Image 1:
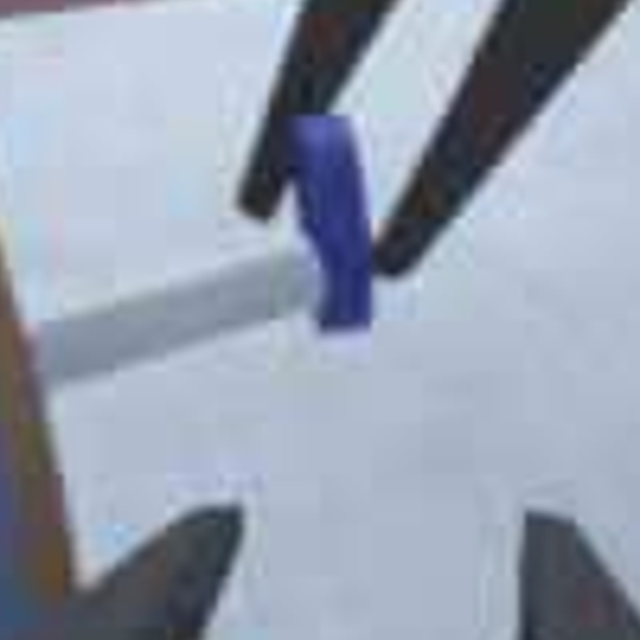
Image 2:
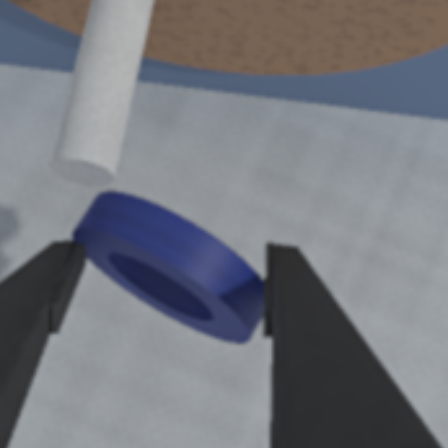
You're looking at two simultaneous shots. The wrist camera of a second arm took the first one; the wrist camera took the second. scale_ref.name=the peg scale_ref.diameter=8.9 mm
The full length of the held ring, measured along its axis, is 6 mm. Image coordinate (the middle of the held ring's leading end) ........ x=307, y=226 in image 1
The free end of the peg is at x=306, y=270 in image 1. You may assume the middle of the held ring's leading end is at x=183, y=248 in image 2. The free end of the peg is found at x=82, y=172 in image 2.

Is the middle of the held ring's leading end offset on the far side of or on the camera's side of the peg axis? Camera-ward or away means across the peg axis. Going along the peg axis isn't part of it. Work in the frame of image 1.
far side
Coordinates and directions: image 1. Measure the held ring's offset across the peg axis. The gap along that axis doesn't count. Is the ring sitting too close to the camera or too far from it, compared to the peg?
Too far
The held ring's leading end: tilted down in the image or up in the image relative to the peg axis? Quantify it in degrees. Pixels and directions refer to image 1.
up, 10 deg
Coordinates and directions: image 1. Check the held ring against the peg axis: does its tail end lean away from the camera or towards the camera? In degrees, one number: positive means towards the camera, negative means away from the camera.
+19
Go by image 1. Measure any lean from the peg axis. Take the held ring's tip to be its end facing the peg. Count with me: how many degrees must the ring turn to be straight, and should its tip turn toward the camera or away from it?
19 degrees, toward the camera.
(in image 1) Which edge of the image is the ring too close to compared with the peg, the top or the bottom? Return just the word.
top
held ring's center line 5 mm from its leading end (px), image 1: x=346, y=222
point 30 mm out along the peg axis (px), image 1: x=517, y=205
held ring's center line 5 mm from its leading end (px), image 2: x=164, y=280
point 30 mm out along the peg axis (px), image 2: x=30, y=390
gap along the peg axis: 8.4 mm
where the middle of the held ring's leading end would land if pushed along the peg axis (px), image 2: x=194, y=192
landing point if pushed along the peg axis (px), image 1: x=247, y=244
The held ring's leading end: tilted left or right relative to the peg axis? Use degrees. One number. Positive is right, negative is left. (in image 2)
+21
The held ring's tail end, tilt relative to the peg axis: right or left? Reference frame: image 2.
left
